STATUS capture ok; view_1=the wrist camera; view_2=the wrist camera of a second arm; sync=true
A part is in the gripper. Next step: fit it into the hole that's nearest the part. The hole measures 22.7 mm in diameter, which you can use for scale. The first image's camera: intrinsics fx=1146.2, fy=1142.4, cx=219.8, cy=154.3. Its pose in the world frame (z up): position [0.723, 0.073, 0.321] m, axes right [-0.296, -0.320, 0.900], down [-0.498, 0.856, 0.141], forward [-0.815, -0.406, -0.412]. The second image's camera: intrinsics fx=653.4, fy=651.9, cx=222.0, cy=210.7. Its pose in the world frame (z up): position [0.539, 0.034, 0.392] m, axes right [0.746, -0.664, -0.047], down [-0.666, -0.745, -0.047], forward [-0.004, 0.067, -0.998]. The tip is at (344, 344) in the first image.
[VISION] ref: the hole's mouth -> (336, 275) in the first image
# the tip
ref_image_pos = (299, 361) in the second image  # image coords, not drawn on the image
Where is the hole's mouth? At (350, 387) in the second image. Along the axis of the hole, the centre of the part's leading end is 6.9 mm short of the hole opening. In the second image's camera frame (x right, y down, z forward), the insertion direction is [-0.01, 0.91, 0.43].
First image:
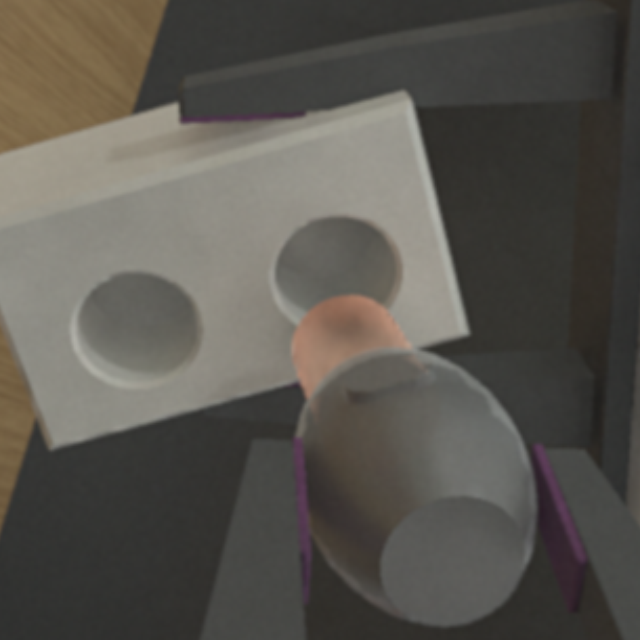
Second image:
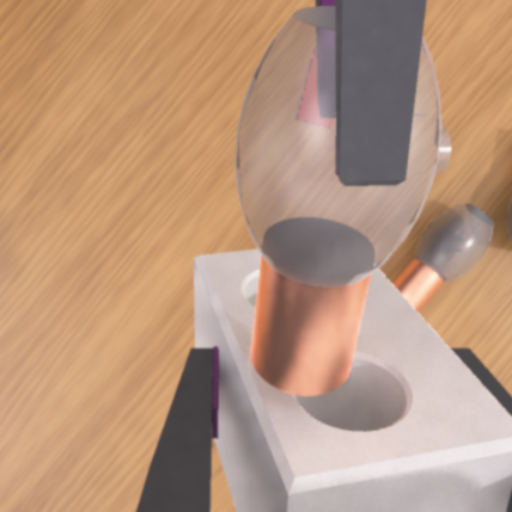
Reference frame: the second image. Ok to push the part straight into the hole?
No. Swing the part's tail end 4 degrees left and 3 degrees away from the camera, pivoting on its tip. Move the part 10 mm right and 3 mm away from the camera. Then guide it straight in.
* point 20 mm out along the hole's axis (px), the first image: (352, 324)
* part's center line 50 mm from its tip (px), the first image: (417, 490)
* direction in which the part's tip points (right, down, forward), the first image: [-0.10, -0.25, 0.96]
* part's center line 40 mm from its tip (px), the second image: (329, 180)
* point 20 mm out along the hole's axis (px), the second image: (359, 304)
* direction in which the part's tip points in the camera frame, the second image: [-0.07, 0.87, 0.48]
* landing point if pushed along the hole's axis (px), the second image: (297, 388)
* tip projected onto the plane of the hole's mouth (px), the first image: (339, 327)
